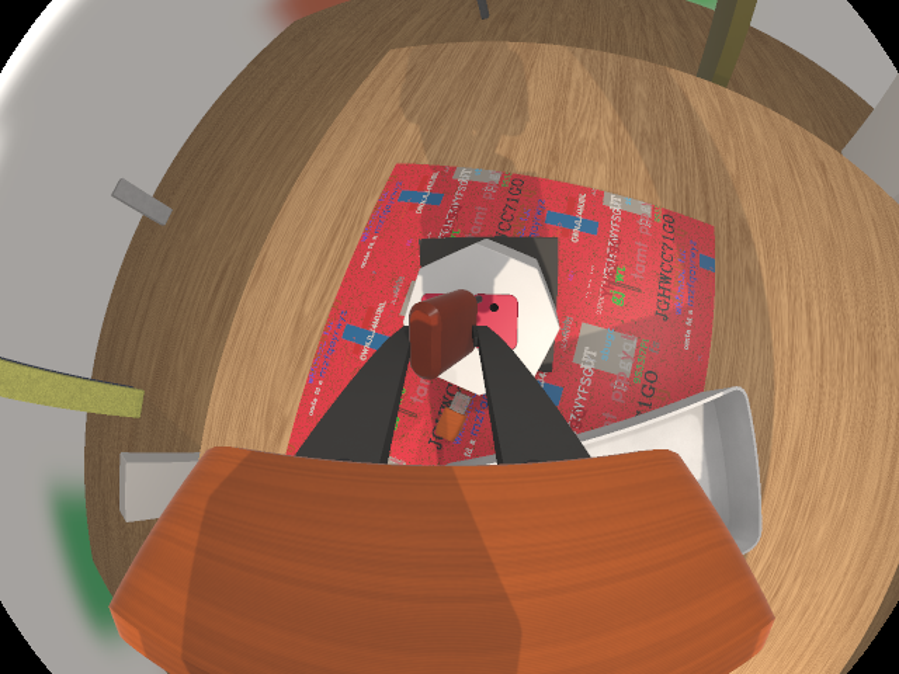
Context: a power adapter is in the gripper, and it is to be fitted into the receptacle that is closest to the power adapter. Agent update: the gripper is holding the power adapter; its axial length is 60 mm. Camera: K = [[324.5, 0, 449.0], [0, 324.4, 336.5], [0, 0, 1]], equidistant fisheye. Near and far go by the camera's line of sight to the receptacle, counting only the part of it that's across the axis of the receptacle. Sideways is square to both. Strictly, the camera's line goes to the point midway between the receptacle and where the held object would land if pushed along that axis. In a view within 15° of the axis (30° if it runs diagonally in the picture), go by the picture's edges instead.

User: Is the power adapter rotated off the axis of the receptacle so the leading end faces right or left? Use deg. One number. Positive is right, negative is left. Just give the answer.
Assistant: 15
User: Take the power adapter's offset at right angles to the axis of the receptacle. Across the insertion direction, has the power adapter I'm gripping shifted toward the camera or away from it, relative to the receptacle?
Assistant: It has shifted toward the camera.
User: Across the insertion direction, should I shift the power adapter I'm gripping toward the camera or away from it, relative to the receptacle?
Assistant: I should shift it away from the camera.
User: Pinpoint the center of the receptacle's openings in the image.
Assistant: (494,322)
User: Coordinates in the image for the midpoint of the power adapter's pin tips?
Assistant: (478,314)
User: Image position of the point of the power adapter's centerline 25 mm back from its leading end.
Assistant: (458,324)
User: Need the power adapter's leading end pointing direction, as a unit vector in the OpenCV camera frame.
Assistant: [0.49, -0.27, 0.83]
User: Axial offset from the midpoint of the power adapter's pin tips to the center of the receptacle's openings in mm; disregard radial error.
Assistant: Can't tell exactly at this size: about 3 to 24 mm. A closer look would help.
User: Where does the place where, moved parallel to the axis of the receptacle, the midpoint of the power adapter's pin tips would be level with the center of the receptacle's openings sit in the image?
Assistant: (480,311)
